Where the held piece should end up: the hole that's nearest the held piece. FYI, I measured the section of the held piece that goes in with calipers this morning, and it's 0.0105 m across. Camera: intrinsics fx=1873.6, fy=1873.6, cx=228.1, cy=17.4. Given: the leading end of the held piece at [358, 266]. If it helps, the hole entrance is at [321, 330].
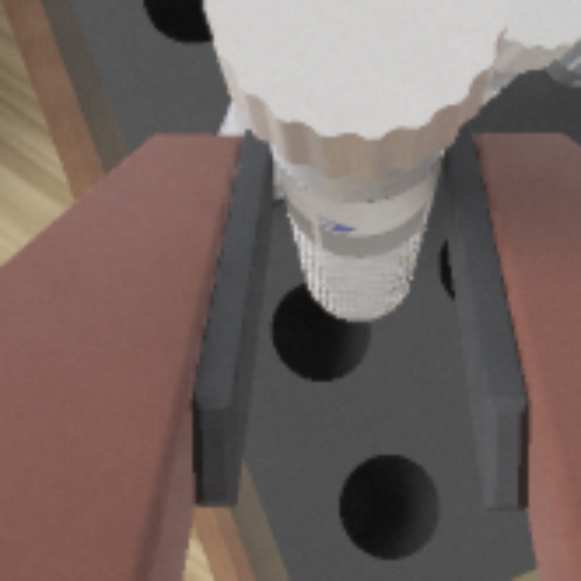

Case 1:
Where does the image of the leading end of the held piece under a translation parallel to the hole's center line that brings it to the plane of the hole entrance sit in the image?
[312, 297]
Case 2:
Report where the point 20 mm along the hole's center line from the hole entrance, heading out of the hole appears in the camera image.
[347, 317]
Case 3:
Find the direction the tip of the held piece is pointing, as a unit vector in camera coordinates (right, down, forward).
[0.07, 0.24, 0.97]
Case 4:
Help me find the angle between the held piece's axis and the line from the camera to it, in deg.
6.5 degrees
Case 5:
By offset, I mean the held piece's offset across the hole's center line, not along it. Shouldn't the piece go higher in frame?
No
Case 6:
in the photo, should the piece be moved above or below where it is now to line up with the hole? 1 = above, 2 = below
2
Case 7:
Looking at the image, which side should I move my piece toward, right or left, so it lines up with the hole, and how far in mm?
Right, 1.0 mm
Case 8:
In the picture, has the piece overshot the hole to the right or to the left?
It has overshot to the left.
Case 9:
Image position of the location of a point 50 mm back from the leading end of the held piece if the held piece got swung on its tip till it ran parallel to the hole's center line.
[467, 194]
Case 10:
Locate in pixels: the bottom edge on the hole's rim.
[321, 381]
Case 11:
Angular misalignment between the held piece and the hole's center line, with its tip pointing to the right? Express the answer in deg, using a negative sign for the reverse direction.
8.8
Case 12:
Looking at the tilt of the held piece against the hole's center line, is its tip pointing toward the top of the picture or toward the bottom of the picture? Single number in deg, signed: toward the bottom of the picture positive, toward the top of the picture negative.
0.7
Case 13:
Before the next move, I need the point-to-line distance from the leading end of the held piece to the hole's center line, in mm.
3.8 mm
